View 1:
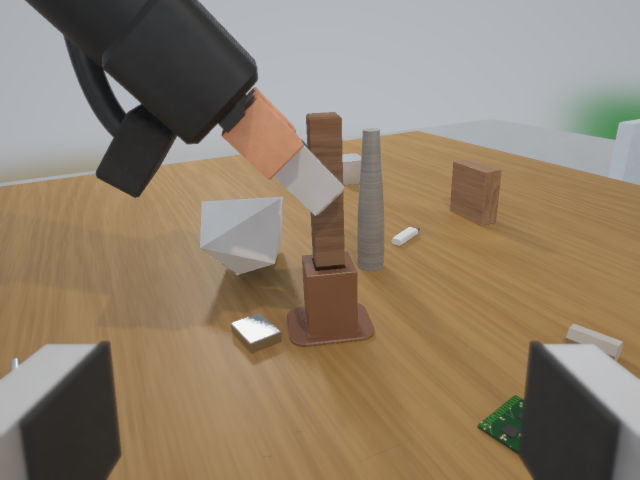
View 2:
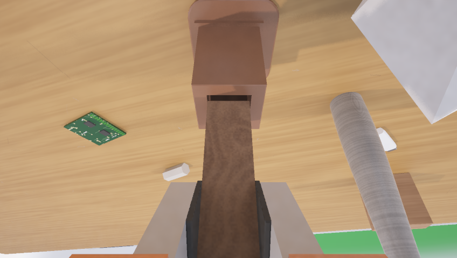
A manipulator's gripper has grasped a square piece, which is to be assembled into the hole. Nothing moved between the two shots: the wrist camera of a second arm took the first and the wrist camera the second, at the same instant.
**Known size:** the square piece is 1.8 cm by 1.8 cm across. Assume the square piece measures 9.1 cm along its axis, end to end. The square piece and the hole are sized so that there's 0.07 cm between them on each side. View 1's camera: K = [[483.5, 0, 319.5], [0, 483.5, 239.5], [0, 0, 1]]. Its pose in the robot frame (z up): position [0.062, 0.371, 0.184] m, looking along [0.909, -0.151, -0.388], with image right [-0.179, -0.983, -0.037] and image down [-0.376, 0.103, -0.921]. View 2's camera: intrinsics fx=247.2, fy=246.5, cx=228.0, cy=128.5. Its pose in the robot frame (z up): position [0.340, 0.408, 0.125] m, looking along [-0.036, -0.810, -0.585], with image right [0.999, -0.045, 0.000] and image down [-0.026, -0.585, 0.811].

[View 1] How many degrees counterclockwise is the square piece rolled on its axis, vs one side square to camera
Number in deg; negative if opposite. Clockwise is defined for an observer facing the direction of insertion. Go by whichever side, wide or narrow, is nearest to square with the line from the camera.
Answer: 7.8
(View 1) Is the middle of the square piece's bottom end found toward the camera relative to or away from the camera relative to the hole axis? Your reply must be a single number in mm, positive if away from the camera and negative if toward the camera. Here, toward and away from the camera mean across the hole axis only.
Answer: -0.3
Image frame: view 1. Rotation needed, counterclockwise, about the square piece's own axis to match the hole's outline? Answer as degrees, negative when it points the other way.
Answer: 0.0
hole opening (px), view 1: (328, 263)
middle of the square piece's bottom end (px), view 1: (328, 260)
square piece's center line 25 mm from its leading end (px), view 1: (327, 224)
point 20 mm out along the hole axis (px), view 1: (327, 234)
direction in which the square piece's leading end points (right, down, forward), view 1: [0.04, 0.92, 0.39]
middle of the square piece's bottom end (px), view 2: (228, 112)
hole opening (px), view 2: (229, 109)
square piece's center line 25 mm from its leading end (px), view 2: (228, 160)
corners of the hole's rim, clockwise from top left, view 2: (206, 95), (251, 95), (248, 122), (209, 122)
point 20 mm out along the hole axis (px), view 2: (229, 146)
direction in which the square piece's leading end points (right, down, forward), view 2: [0.00, -0.81, 0.59]
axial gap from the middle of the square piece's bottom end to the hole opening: 1.7 mm
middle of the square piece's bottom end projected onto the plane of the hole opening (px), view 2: (228, 109)
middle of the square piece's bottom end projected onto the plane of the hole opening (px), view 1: (328, 263)
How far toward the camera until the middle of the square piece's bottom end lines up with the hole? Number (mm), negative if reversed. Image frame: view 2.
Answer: 0.0
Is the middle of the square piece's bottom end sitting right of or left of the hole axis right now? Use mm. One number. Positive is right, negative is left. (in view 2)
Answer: -0.3
